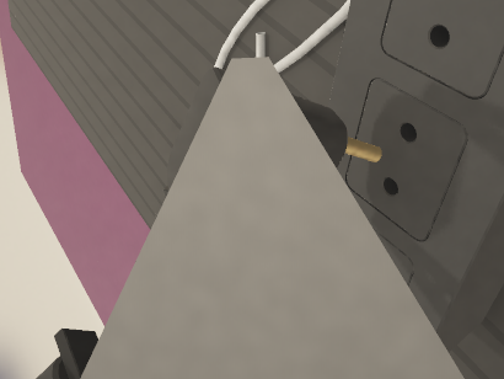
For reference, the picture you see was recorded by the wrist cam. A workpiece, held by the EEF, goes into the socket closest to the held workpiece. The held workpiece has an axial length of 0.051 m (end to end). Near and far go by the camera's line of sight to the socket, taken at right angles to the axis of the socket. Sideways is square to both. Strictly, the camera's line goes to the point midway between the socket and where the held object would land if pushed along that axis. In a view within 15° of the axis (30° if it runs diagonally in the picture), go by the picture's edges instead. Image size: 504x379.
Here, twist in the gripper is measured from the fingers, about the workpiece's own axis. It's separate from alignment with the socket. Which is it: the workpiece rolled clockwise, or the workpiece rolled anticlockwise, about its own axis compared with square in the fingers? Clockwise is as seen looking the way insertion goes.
anticlockwise

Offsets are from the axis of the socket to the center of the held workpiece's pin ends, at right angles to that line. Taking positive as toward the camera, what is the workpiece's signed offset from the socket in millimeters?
-8 mm

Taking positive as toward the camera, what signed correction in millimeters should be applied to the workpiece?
+8 mm

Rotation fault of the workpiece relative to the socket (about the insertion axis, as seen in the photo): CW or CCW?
CCW

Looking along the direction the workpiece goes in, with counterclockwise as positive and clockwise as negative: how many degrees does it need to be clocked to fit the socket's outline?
-2°

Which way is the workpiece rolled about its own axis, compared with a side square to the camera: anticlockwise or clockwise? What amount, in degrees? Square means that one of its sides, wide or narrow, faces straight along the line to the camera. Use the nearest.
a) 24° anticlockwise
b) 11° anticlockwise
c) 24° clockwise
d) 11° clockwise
c

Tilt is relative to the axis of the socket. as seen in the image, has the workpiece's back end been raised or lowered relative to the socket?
it's been raised.

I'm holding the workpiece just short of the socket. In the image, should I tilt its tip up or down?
Up
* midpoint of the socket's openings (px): x=398, y=161
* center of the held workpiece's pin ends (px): x=361, y=183
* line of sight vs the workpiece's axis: 54°
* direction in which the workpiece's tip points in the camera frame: [0.87, 0.27, 0.41]
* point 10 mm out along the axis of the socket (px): x=374, y=172
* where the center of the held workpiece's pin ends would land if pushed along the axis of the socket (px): x=382, y=172
